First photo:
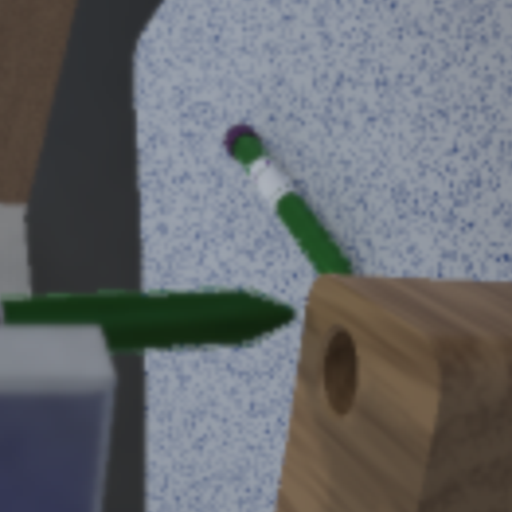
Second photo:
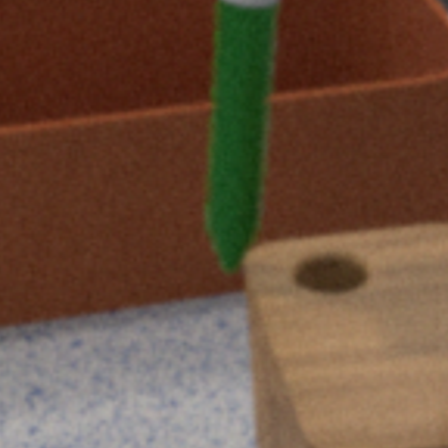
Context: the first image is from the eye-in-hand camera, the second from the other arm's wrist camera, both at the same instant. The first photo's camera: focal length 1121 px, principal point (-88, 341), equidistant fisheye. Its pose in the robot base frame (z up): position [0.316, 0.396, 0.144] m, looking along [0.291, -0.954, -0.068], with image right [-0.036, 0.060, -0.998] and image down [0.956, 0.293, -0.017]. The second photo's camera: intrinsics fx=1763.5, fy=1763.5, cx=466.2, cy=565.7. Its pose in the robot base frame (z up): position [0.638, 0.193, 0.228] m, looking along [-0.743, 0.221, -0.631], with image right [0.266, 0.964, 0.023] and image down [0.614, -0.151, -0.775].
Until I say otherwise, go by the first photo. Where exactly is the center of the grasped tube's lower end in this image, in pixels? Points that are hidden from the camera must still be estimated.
(295, 314)

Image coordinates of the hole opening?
(336, 372)

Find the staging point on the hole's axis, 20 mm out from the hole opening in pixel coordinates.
(214, 371)

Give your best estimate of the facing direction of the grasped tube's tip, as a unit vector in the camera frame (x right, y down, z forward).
[0.99, -0.05, 0.17]

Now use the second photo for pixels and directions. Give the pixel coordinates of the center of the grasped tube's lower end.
(230, 270)

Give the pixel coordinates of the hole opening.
(331, 272)

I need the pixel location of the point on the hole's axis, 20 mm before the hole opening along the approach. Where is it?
(328, 170)

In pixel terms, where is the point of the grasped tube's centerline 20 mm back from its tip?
(236, 169)

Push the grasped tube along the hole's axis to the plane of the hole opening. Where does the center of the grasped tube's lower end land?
(230, 272)

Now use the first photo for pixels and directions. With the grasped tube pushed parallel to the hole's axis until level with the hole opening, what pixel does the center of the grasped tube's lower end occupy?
(297, 314)

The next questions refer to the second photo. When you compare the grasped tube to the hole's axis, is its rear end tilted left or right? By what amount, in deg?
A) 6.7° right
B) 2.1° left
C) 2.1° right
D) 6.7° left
A

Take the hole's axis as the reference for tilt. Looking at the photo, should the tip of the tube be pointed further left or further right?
It should be pointed further right.
